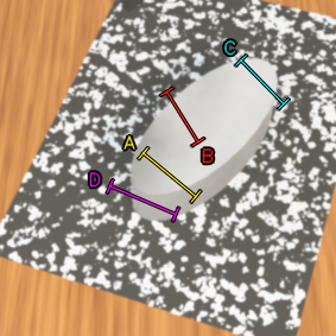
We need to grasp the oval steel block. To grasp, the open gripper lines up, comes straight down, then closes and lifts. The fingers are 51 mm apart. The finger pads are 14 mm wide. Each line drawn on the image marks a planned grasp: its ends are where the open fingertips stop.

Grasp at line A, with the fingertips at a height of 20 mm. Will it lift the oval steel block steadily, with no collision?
No
